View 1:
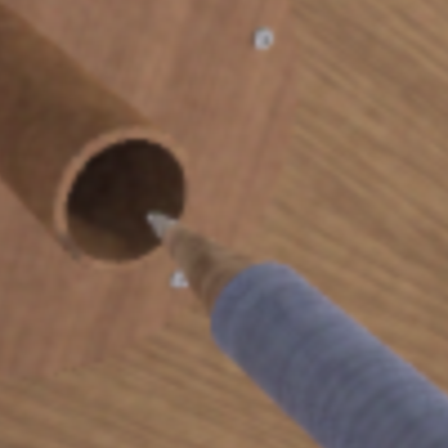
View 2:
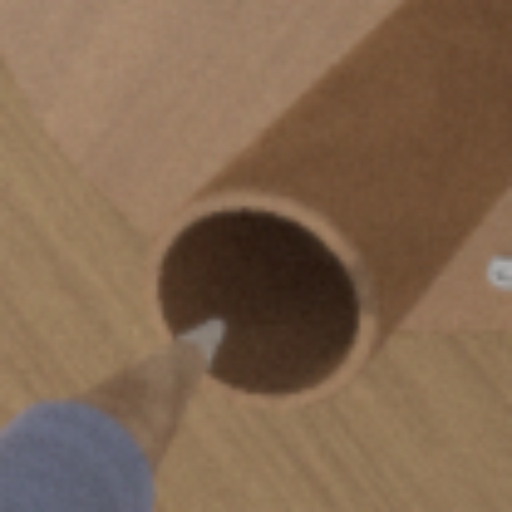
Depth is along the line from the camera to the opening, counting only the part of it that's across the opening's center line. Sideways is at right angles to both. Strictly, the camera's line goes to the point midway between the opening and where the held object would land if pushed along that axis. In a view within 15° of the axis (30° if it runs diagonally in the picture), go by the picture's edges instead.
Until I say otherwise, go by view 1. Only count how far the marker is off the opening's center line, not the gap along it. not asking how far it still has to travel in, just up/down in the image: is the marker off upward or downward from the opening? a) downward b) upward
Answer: b

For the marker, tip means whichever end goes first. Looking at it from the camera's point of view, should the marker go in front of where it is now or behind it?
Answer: front

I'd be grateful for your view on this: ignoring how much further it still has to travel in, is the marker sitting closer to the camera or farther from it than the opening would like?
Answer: farther
